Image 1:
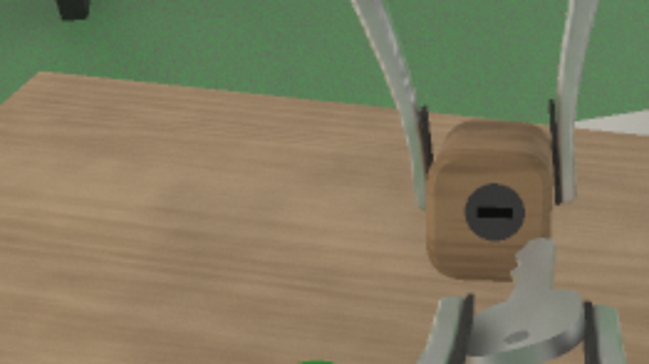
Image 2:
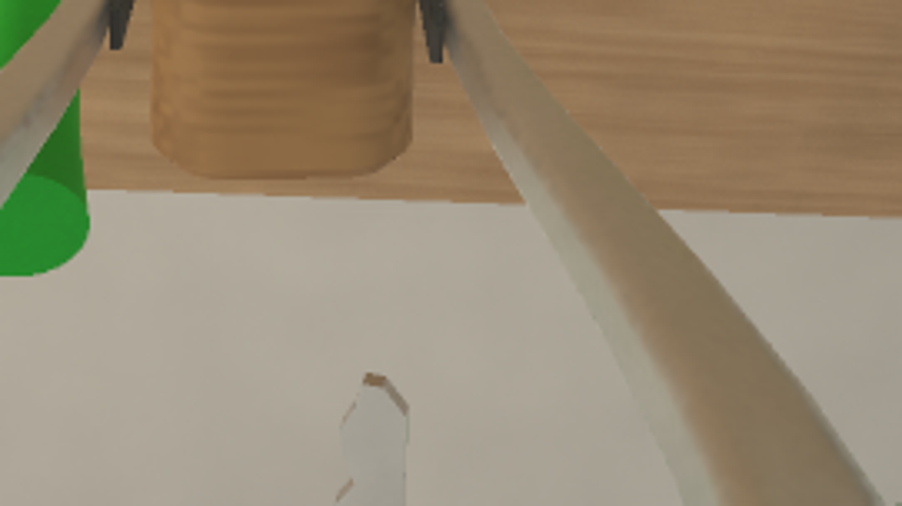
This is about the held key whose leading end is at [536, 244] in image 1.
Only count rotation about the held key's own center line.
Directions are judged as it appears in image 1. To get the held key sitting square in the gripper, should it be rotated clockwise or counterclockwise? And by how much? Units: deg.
Clockwise, 20 degrees
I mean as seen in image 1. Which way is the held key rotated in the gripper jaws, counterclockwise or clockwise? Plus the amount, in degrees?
Counterclockwise, 20 degrees
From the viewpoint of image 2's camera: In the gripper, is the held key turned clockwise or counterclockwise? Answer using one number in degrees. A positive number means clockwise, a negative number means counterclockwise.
20
